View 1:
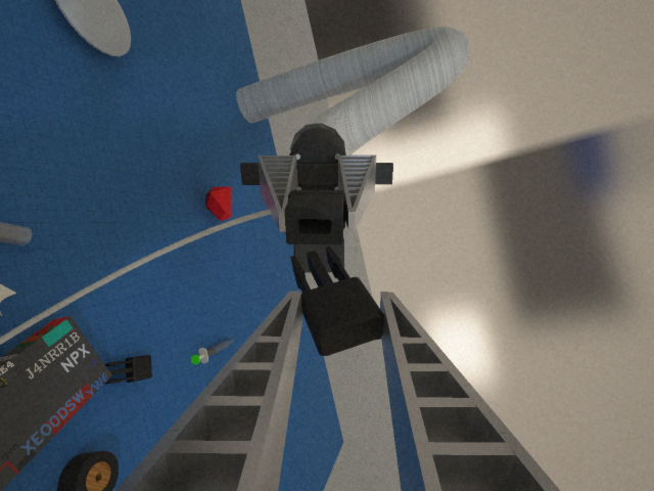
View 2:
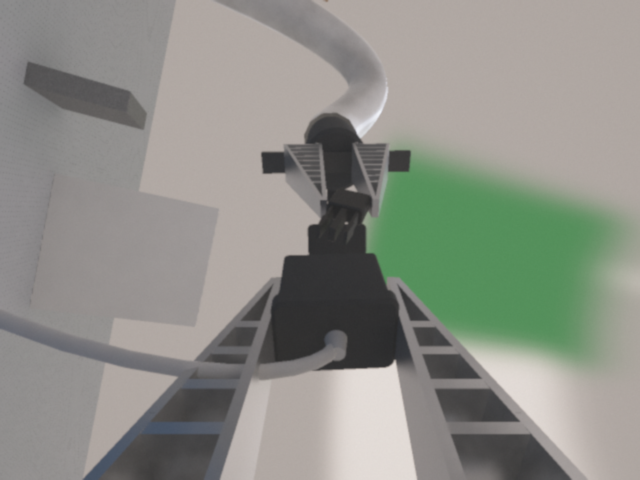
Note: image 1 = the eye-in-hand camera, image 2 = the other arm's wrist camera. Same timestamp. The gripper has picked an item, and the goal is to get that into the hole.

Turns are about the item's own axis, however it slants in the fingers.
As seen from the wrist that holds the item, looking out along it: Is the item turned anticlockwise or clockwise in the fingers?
anticlockwise
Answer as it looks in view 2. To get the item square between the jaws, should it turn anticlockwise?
yes
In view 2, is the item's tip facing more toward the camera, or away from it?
toward
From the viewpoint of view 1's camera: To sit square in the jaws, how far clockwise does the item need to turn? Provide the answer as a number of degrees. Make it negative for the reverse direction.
6
